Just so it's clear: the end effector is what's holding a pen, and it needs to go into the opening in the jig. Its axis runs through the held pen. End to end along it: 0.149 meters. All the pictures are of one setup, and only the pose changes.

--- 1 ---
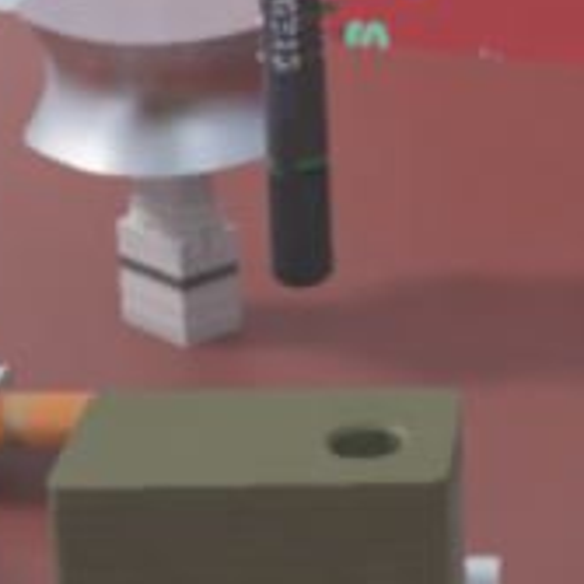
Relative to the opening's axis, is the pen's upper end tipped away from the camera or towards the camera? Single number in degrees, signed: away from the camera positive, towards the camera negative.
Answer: +2.4
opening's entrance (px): [367, 440]
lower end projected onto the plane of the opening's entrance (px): [311, 479]
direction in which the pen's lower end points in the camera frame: [-0.02, 0.97, 0.25]
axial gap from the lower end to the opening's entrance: 26.1 mm

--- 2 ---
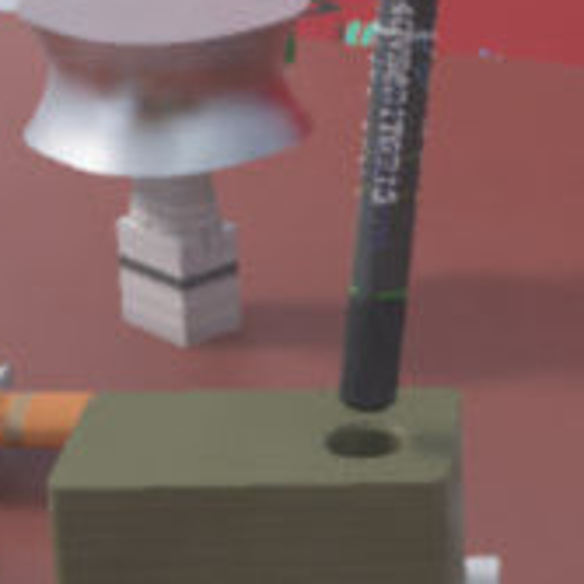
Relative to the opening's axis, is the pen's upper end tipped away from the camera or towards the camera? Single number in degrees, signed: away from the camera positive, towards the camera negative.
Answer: +6.7
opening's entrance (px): [367, 440]
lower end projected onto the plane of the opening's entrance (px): [367, 440]
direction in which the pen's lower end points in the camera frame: [-0.13, 0.98, 0.15]
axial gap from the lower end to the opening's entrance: 4.7 mm

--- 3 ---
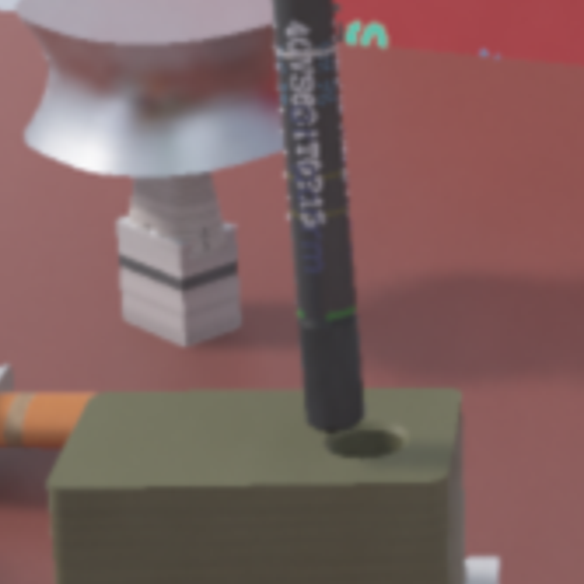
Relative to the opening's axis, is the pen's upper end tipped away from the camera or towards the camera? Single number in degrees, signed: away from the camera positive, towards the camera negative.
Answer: +4.6
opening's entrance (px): [367, 440]
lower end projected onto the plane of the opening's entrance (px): [337, 450]
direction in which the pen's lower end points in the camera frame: [0.02, 0.98, 0.22]
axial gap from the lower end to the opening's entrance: 3.5 mm

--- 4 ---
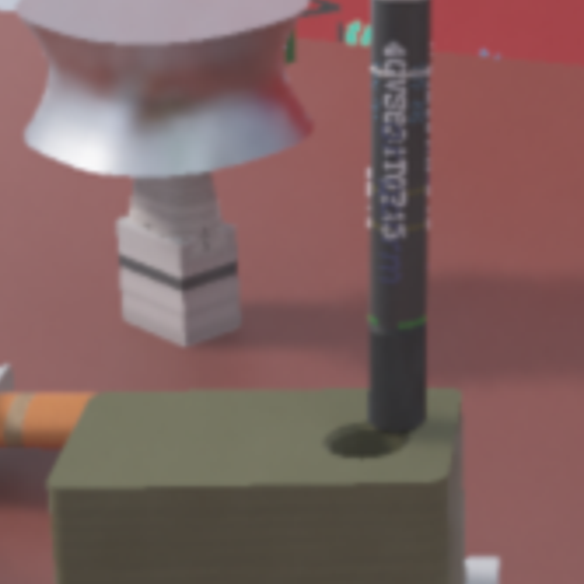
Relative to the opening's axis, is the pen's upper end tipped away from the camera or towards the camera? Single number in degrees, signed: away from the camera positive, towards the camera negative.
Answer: -0.5
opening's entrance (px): [367, 440]
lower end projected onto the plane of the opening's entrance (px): [396, 427]
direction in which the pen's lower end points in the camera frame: [-0.07, 0.96, 0.29]
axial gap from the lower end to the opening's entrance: 0.3 mm

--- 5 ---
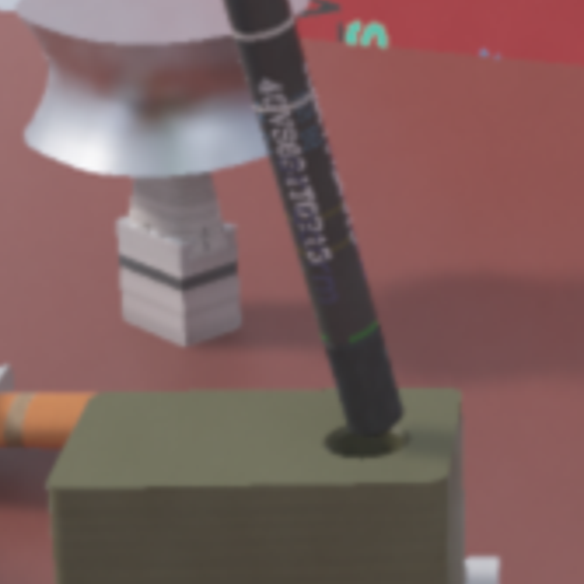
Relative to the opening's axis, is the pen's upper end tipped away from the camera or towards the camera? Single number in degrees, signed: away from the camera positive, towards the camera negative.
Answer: -9.3
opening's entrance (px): [367, 440]
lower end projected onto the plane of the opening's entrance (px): [377, 436]
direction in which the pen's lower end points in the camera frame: [0.13, 0.87, 0.47]
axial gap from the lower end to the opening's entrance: 1.7 mm

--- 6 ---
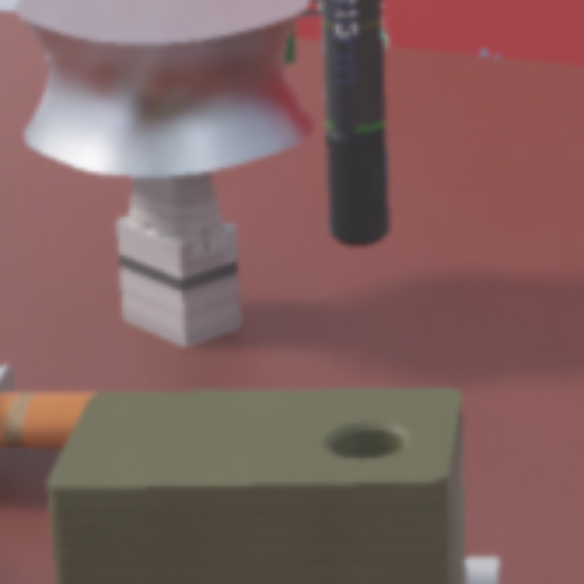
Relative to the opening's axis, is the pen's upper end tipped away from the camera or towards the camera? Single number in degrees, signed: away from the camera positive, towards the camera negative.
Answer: 0.0
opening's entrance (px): [367, 440]
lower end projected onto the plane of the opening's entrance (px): [367, 440]
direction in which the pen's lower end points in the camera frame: [-0.03, 0.96, 0.29]
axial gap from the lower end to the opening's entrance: 27.2 mm

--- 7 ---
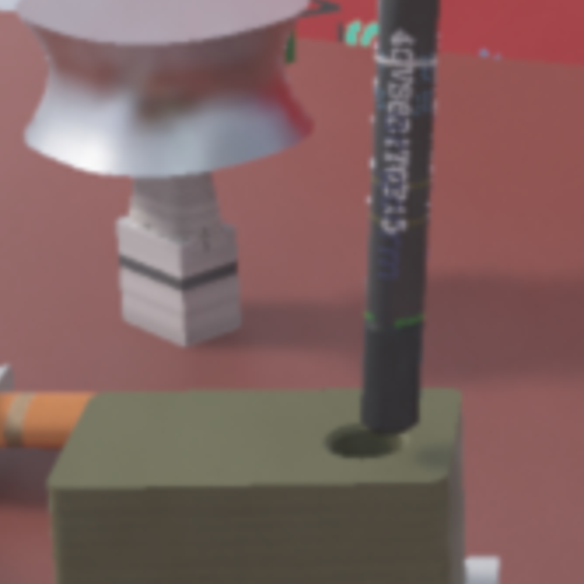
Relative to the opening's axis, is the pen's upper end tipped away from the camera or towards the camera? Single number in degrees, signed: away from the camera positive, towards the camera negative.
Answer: +0.5
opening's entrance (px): [367, 440]
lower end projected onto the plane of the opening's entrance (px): [390, 453]
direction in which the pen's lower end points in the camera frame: [-0.10, 0.96, 0.26]
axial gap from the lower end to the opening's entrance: 3.6 mm

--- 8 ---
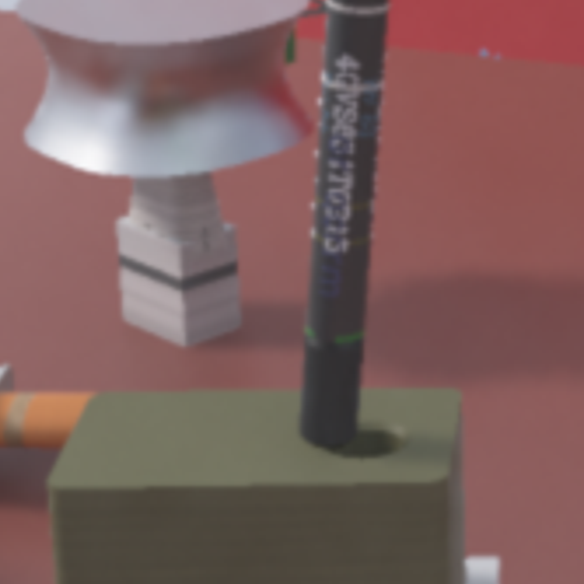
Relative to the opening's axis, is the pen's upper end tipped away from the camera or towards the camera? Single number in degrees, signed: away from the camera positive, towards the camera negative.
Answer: -2.0
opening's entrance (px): [367, 440]
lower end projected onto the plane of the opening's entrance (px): [327, 442]
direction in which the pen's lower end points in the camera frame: [-0.13, 0.95, 0.30]
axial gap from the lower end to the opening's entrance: 0.4 mm
